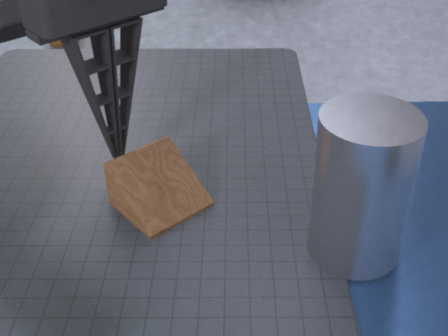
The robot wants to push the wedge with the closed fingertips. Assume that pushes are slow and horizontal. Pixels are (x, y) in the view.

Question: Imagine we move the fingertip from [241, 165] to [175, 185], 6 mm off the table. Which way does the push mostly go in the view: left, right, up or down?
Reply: left

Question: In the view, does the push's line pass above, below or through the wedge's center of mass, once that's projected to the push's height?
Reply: Through it

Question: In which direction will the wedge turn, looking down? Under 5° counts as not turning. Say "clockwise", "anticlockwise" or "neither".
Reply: neither
